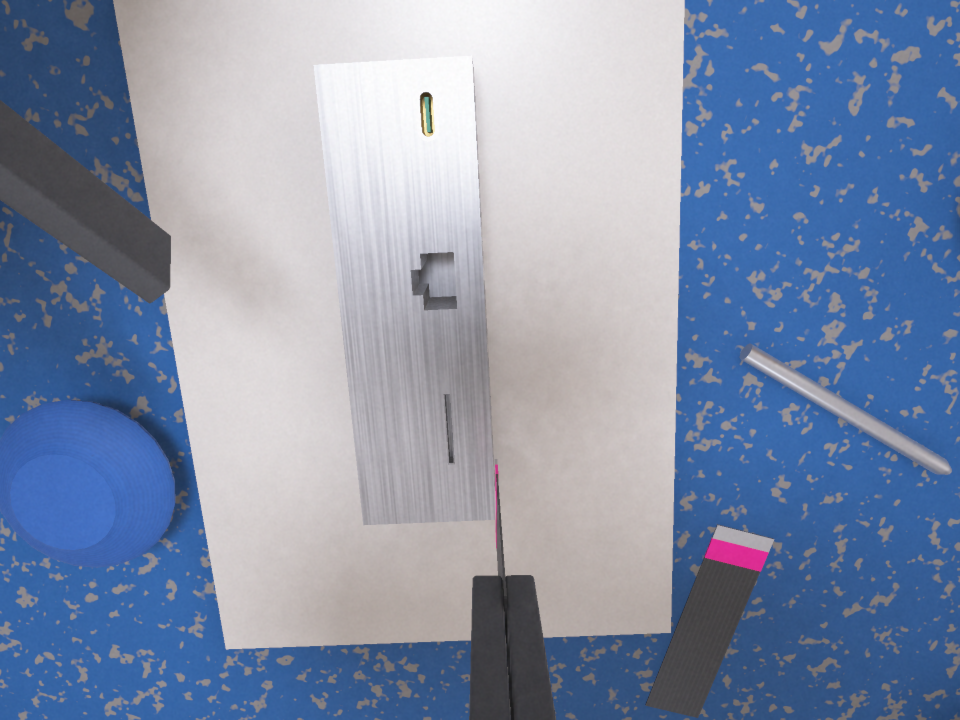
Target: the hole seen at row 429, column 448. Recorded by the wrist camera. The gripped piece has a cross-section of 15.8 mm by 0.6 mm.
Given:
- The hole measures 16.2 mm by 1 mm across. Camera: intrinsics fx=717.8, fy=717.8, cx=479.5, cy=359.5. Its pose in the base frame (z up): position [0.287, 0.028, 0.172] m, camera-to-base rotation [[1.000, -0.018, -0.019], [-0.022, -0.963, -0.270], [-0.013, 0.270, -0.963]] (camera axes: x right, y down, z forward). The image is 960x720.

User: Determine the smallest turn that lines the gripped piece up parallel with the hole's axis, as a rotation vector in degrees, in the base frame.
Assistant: [6, -1, 0]
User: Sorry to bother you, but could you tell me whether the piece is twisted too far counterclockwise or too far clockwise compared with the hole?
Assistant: Clockwise
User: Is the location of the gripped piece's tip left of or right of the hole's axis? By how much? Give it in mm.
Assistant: 11.2 mm right
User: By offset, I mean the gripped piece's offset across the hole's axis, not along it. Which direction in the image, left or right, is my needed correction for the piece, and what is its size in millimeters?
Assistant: Left, 11.2 mm
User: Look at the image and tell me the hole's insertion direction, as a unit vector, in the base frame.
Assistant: [0.00, 0.00, -1.00]
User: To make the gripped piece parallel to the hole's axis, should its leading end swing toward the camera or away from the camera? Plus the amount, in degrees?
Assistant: 6° toward
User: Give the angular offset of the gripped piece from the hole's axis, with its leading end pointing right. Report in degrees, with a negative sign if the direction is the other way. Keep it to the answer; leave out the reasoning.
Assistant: 0
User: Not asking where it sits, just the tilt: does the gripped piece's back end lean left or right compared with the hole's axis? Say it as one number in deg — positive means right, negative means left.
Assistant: 0
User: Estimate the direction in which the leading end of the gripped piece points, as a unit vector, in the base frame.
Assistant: [-0.01, -0.10, -0.99]
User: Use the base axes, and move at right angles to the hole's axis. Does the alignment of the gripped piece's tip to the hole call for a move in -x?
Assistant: yes
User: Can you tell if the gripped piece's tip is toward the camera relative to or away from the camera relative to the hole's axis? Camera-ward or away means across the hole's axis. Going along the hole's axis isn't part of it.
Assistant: away
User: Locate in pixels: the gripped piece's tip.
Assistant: [496, 493]
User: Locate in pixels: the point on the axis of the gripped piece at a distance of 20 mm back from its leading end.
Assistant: [498, 531]
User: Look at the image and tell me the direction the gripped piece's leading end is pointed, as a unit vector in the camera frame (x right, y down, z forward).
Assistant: [0.00, -0.17, 0.99]
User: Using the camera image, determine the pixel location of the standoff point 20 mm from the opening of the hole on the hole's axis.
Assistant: [443, 466]
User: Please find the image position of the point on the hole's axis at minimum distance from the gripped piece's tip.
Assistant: [446, 443]
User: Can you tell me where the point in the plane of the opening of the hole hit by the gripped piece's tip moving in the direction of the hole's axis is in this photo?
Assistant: [495, 477]
